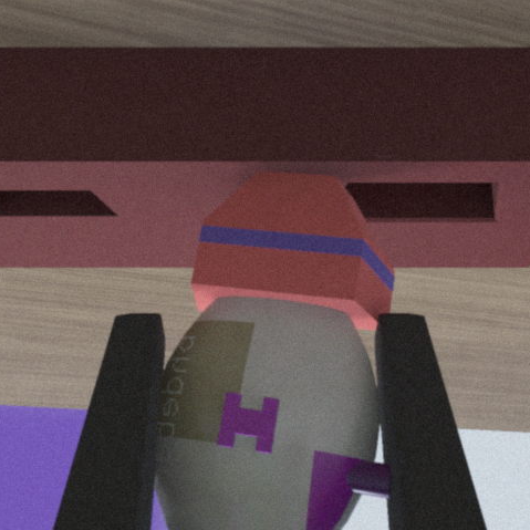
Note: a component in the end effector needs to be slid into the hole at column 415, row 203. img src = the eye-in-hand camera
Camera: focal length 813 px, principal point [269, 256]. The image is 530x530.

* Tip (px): [301, 184]
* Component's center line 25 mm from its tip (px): [275, 339]
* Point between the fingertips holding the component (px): [269, 326]
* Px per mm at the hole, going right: 6.0
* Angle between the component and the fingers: 23 deg
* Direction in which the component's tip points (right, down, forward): [0.16, -0.94, 0.30]
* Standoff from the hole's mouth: 1.3 mm
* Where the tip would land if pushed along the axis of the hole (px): [301, 176]
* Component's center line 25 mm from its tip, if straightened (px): [303, 341]

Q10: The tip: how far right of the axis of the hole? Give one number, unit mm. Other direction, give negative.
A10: -18.5

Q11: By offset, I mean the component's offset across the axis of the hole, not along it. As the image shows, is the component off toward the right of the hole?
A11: No

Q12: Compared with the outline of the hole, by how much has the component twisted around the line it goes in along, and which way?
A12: Anticlockwise, 11°.

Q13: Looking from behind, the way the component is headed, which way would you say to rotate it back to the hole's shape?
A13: Clockwise.

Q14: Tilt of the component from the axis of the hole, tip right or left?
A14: Right

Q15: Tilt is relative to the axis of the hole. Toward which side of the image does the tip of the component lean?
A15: Right

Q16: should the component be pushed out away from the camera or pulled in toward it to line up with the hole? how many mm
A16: pushed out away from the camera, 13.7 mm

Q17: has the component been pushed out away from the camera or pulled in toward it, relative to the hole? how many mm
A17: pulled in toward the camera, 13.7 mm
